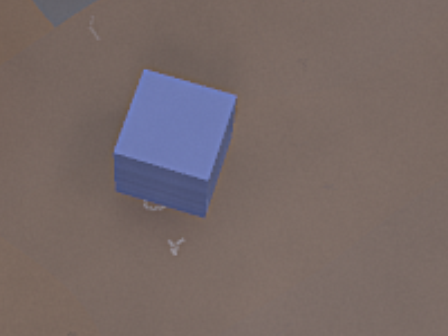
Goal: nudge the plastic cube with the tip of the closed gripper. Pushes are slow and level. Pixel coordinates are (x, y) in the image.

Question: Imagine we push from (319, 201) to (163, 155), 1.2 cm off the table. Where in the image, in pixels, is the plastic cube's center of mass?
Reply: (174, 144)

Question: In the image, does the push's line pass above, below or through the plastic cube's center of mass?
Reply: Below it

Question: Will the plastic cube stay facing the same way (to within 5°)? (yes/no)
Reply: no
